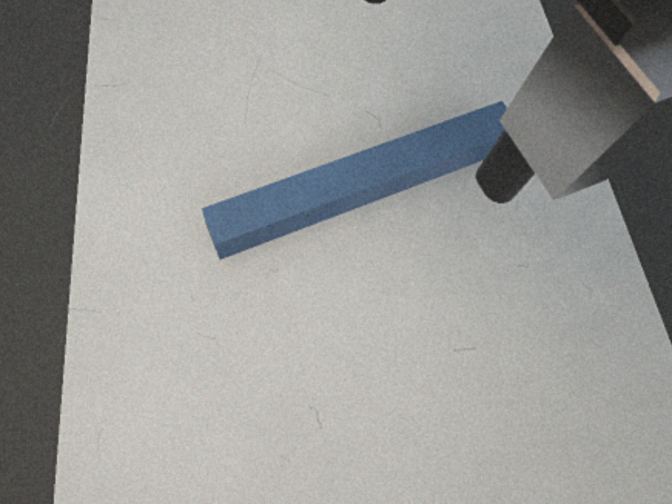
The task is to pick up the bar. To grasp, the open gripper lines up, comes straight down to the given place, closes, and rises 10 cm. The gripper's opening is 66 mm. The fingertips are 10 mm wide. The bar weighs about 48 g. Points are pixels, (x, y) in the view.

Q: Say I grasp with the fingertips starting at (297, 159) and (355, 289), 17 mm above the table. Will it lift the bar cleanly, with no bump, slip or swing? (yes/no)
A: no
